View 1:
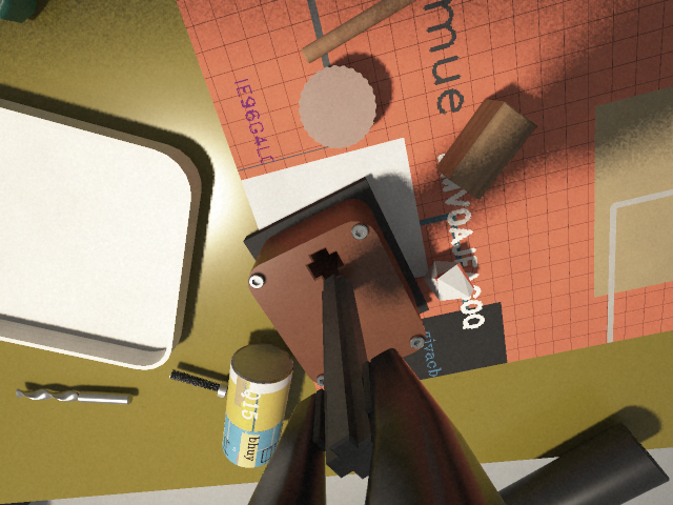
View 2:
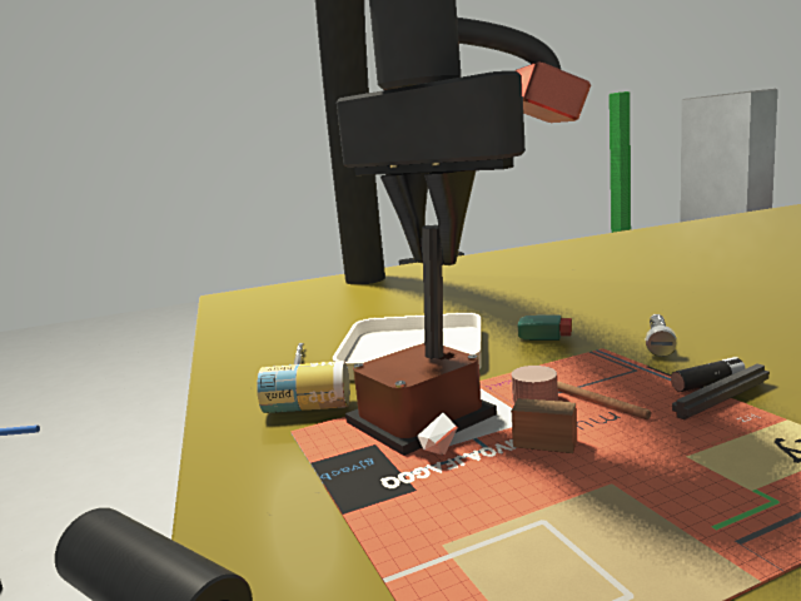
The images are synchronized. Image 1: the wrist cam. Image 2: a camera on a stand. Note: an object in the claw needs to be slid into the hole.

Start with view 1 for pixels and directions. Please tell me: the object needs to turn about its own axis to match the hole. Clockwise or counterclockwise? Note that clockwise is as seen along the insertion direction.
clockwise
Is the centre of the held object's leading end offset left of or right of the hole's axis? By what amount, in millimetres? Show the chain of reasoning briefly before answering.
Leading end at (337, 287), hole at (325, 265)
Gap along the axis ≈ 2.5 mm
Pushed straight in, it lands at (337, 284)
Its miss has a component of 12.2 px right
Scale that way ≈ 2.42 px/mm
Offset = 12.2 / 2.42 = 5.0 mm
=> 5.0 mm right
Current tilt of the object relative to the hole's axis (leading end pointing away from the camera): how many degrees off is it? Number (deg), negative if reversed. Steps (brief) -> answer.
Leading end at (337, 287)
50 mm back along its center line: (344, 358)
If it were straight, that would be at (335, 366)
The difference has a component of 8.6 px closer to the camera
At about 2.73 px/mm, that's 8.6 / 2.73 = 3.2 mm
Its tail end leans asin(3.2 / 50) = 4° that way, so its leading end points farther from the camera
=> +4
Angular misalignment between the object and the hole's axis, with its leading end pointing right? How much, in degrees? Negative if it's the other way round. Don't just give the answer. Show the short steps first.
Leading end at (337, 287)
50 mm back along its center line: (344, 358)
If it were straight, that would be at (335, 366)
The difference has a component of 8.4 px right
At about 3.38 px/mm, that's 8.4 / 3.38 = 2.5 mm
Its tail end leans asin(2.5 / 50) = 3° that way, so its leading end points left
=> -3
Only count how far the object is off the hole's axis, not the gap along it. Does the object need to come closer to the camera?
Yes.
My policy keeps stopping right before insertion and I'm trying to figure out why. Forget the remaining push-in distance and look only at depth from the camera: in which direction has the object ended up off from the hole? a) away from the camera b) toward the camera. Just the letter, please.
a
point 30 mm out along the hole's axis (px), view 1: (322, 302)
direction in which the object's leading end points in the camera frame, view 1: [-0.05, -0.35, 0.93]
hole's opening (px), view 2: (445, 355)
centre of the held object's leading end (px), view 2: (434, 356)
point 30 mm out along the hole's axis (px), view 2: (442, 312)
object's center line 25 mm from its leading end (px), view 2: (433, 320)
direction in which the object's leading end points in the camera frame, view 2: [0.03, 0.96, 0.29]
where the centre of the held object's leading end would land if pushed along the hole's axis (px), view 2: (434, 359)
